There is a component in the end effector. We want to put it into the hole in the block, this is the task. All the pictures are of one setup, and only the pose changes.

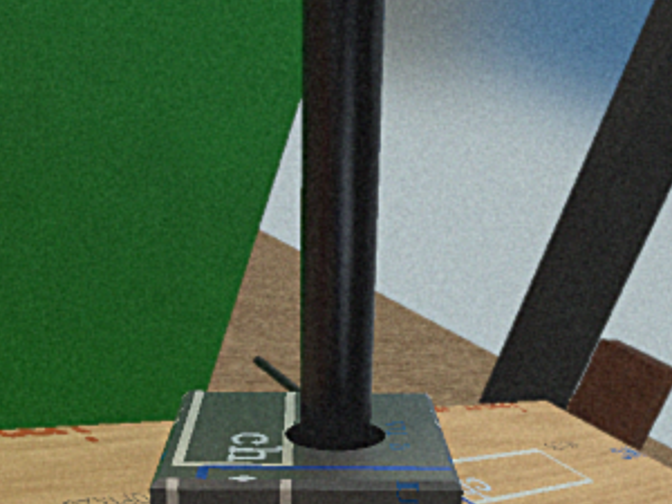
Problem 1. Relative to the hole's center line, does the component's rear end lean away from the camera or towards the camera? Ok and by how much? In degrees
0°
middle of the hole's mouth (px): [335, 434]
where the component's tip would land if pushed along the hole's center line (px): [335, 434]

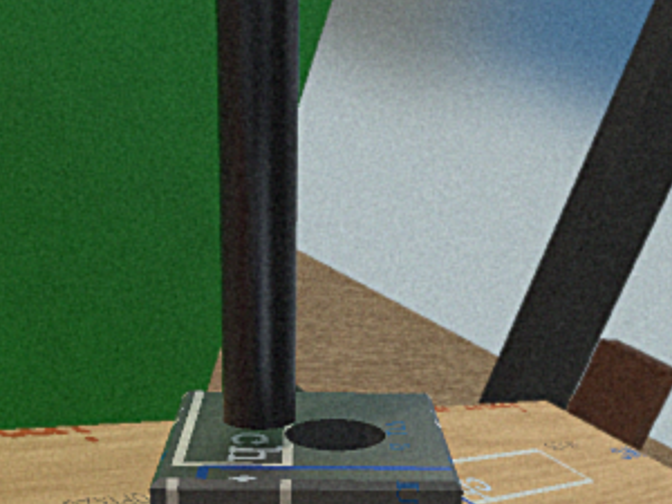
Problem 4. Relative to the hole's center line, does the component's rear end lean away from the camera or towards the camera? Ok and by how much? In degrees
away, 2°
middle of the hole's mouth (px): [335, 434]
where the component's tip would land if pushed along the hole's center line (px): [259, 439]

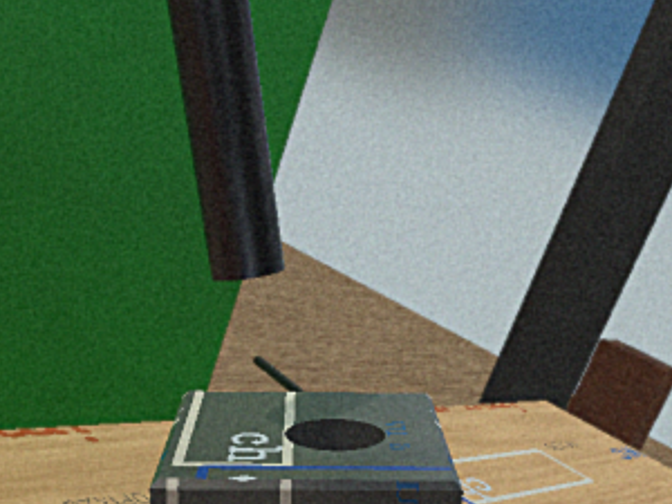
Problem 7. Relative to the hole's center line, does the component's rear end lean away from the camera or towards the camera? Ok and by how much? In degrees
away, 2°
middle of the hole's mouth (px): [335, 434]
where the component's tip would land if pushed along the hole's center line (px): [250, 429]

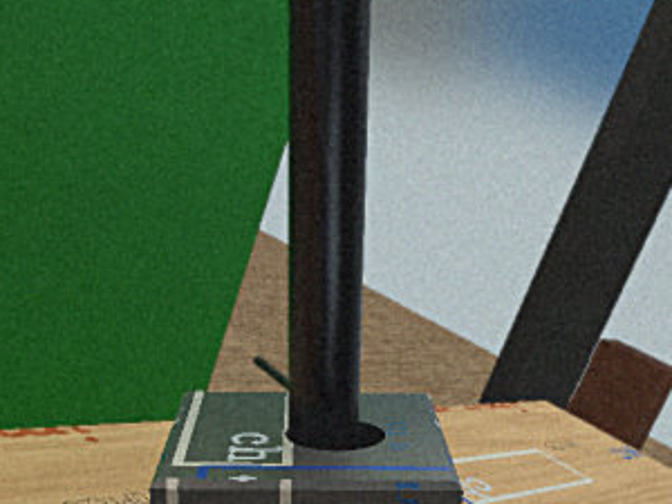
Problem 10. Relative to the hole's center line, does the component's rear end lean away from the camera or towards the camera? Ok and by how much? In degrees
0°
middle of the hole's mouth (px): [335, 434]
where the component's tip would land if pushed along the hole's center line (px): [323, 433]
